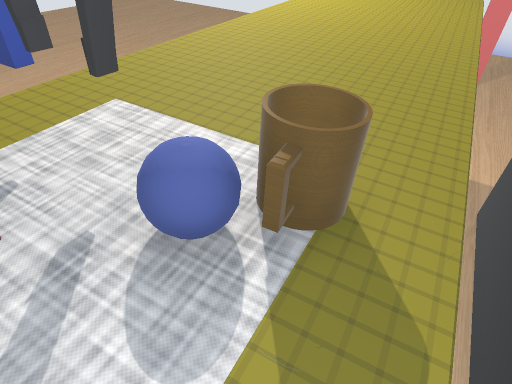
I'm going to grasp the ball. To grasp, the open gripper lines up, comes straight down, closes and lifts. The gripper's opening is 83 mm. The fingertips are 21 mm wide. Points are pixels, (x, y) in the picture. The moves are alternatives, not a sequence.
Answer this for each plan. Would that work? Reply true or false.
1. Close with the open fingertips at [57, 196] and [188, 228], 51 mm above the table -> false
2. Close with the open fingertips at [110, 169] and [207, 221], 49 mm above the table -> false
